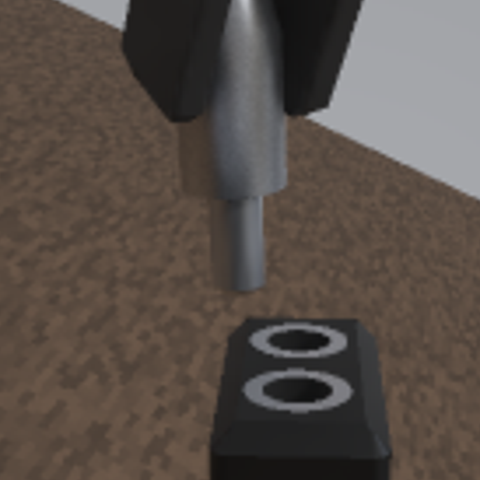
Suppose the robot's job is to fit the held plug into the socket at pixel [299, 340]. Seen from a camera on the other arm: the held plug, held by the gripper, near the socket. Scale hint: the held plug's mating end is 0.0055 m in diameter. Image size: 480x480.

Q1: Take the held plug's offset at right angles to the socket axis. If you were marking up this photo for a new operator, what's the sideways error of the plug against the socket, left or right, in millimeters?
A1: Left, 6.0 mm
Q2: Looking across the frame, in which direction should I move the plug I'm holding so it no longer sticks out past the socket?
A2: To the right.
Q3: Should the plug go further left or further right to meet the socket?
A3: right
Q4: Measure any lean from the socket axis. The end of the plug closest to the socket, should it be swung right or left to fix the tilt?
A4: It should be swung left.
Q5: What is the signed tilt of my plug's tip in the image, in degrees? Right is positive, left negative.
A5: 2.5°
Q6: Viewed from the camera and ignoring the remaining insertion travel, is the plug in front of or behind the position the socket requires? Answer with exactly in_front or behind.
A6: behind
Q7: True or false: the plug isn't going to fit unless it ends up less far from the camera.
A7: True
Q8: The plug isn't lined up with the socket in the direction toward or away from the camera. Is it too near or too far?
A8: Too far
